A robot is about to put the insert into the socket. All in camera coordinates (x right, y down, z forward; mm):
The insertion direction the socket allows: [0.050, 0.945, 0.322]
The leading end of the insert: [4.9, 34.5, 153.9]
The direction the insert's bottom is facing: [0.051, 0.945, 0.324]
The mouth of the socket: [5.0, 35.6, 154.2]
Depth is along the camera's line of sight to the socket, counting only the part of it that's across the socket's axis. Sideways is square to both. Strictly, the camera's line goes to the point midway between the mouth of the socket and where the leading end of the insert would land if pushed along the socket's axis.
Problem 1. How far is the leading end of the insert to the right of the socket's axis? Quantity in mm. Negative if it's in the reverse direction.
0.0
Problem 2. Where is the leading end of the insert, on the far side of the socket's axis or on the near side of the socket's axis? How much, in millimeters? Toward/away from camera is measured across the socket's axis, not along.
0.0 mm
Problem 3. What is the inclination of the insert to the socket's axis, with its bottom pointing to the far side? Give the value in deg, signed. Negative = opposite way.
0
